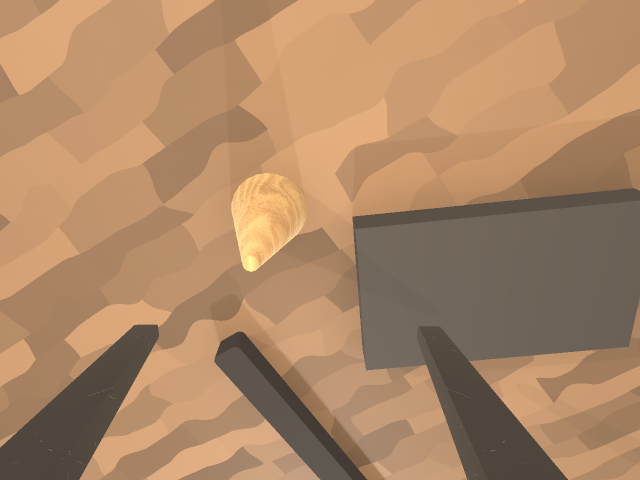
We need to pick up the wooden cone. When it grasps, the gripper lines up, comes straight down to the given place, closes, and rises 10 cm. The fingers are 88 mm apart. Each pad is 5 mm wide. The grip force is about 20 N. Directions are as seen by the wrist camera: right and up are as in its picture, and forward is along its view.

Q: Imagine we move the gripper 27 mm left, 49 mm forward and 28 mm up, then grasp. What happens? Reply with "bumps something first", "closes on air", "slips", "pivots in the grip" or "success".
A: success

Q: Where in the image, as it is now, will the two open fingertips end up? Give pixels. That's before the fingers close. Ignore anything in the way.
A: [141, 244] and [333, 246]
